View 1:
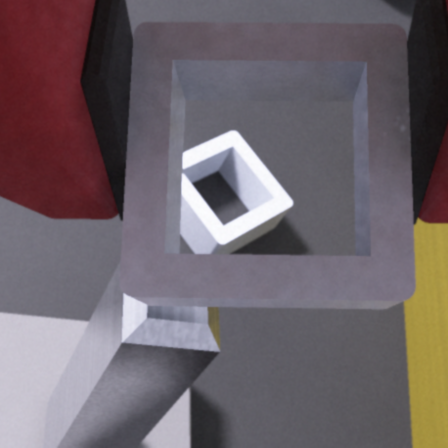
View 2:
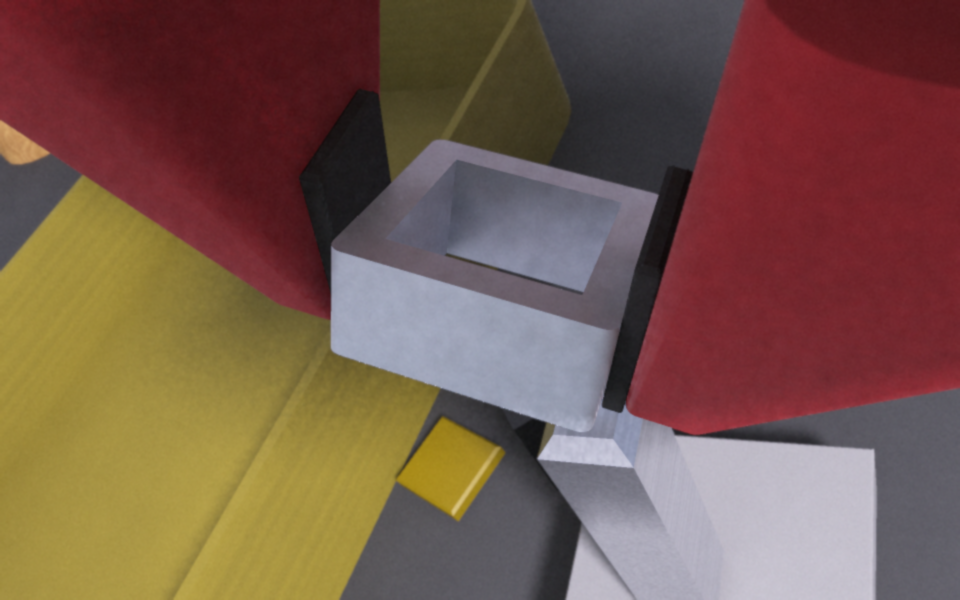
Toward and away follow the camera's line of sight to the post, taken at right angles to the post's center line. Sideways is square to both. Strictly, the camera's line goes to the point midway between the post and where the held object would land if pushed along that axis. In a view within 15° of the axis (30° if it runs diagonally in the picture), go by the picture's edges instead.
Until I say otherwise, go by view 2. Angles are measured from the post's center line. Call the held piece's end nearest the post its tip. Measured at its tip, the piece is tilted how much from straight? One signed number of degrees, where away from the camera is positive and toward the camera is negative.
-3°
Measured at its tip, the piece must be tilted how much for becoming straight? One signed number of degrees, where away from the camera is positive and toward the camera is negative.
+3°
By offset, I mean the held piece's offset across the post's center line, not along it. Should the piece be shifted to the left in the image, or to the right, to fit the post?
It should be shifted to the right.
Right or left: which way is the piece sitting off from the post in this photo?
left
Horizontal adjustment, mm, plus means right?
3.2 mm
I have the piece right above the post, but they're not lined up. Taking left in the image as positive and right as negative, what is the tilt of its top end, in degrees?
-31°
